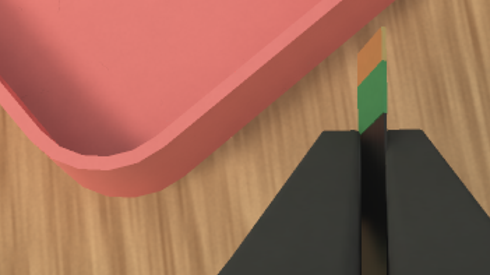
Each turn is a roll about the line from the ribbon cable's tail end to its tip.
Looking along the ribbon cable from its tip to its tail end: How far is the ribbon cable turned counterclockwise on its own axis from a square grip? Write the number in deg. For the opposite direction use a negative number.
21.9
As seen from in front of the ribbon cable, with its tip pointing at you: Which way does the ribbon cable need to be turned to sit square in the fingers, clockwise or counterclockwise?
clockwise
